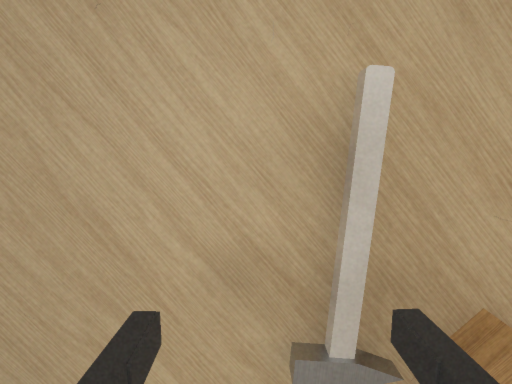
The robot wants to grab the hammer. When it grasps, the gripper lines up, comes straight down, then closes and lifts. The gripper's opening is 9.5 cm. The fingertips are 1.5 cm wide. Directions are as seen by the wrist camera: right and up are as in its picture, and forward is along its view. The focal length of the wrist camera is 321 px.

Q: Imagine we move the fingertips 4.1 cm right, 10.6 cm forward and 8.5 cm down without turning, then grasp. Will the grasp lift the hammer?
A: No.

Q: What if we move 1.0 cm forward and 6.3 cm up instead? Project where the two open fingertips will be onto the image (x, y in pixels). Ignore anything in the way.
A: (167, 176) and (381, 175)

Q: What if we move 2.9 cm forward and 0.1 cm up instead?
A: (178, 300) and (366, 298)

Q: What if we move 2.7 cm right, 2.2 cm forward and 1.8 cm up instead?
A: (230, 271) and (427, 270)

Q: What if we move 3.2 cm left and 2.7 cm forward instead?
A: (113, 304) and (304, 302)
